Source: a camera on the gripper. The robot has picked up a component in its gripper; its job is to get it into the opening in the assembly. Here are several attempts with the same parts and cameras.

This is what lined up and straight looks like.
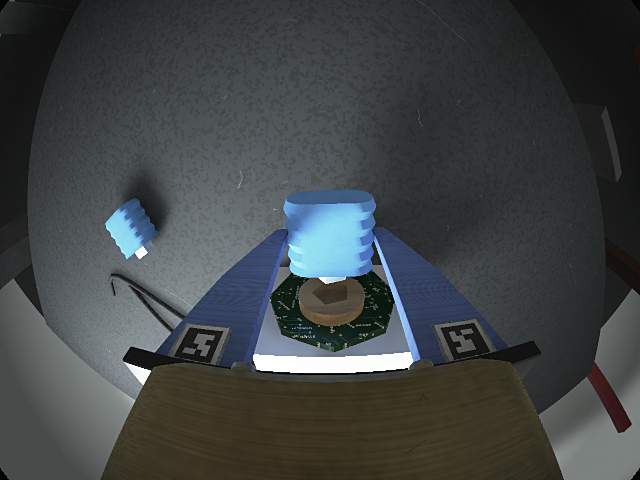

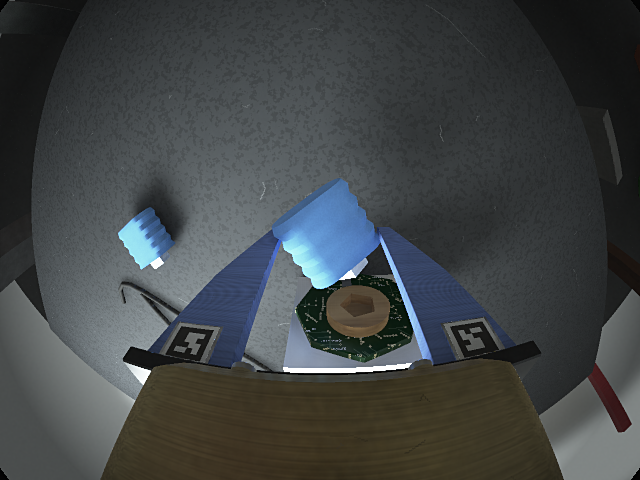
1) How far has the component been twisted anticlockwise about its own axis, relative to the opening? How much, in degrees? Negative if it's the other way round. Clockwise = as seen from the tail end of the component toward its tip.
24.2

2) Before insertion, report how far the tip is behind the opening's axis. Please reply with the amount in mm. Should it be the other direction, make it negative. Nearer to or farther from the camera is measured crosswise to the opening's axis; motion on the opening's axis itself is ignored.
-0.8

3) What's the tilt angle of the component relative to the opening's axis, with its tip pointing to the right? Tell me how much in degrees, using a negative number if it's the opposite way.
32.3

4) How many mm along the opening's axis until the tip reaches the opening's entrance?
26.9 mm

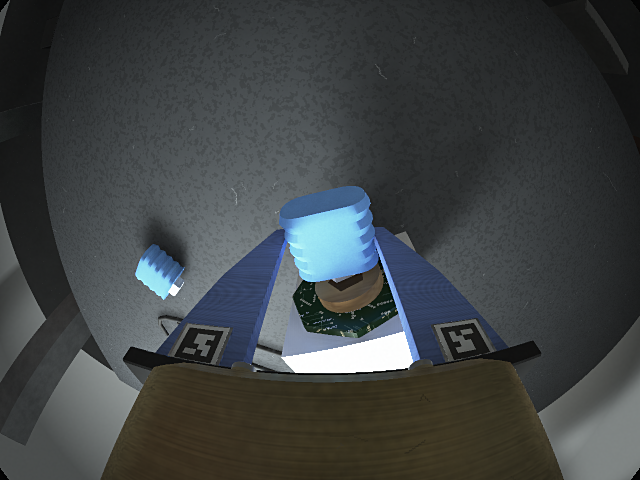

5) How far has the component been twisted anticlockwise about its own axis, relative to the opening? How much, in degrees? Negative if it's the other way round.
2.3

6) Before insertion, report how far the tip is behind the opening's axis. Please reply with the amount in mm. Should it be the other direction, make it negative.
3.4

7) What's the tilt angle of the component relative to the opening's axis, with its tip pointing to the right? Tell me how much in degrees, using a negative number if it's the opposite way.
-7.2

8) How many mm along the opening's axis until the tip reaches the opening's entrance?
3.1 mm

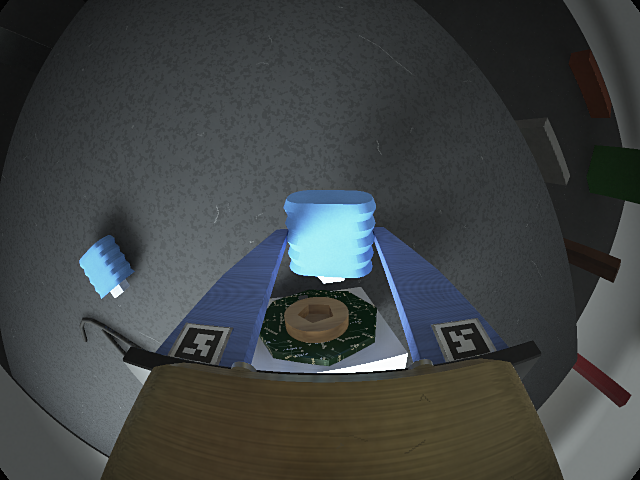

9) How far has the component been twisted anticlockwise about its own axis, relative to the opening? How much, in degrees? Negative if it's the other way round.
-18.8

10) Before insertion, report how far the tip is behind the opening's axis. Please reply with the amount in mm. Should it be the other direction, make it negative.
-1.4

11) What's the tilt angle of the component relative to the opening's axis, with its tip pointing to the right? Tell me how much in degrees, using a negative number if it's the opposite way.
-1.3

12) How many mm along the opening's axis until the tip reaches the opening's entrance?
26.1 mm

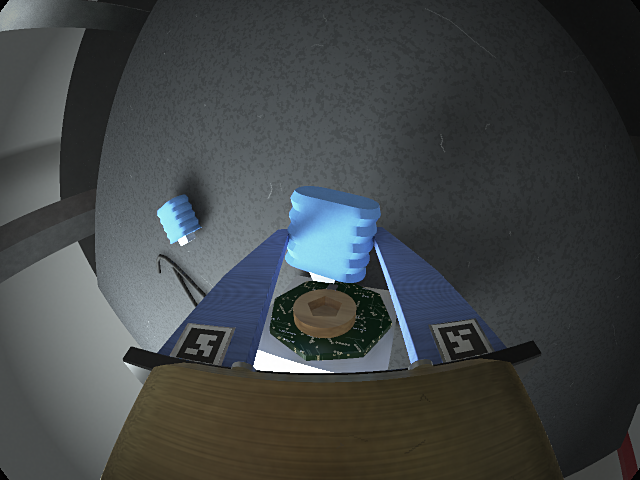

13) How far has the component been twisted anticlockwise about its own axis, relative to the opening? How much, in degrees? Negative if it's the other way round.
0.5

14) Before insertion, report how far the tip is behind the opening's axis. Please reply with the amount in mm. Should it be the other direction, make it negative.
-2.6

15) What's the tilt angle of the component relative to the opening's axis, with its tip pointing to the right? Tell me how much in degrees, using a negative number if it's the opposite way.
-8.8

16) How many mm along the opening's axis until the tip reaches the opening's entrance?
25.5 mm

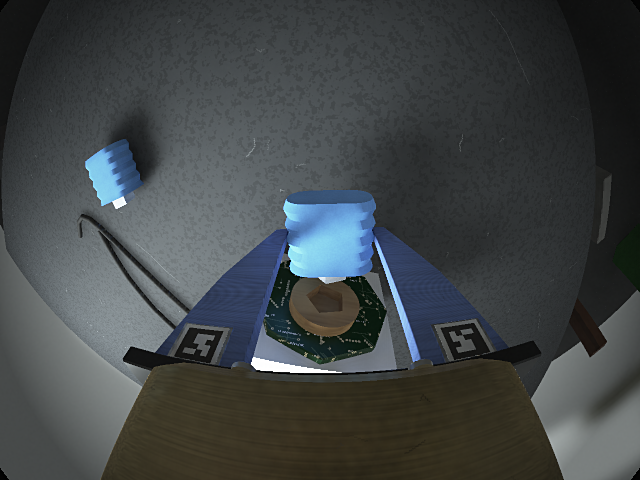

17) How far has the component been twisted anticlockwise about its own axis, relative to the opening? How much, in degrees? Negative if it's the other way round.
-0.1

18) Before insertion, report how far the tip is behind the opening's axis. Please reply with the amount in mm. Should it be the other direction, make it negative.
10.1

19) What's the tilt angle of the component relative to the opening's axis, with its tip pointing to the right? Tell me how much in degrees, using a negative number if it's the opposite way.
17.0

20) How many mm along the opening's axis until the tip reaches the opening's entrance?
10.0 mm

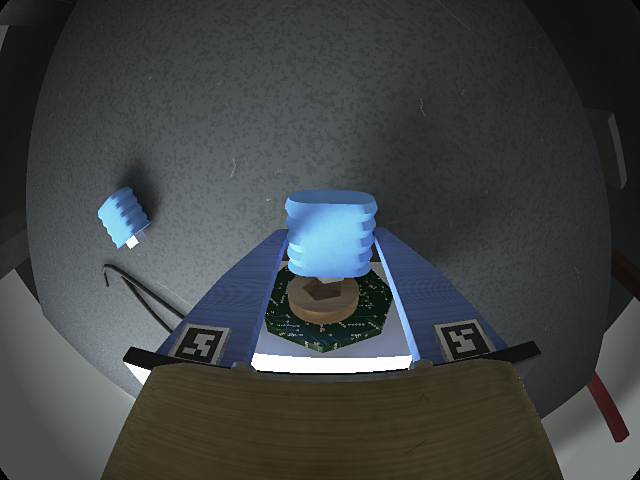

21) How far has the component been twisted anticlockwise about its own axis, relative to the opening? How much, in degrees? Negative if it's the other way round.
1.3

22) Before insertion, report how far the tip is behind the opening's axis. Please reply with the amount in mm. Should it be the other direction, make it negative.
7.1

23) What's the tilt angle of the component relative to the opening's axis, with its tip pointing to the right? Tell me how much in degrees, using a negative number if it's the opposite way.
-1.7

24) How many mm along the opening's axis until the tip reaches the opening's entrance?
4.5 mm

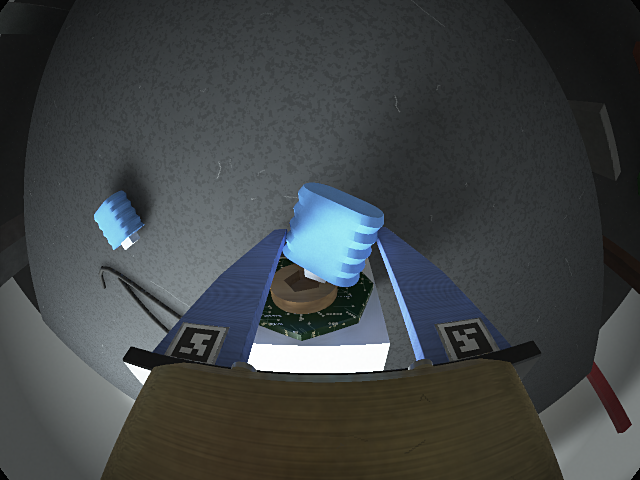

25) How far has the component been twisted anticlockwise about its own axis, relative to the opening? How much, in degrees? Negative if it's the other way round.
-26.1

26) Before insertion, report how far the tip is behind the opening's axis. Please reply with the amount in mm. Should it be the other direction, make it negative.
-1.5

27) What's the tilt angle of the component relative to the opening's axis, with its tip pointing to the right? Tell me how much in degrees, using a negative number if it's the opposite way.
-18.9

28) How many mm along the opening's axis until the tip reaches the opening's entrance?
5.7 mm
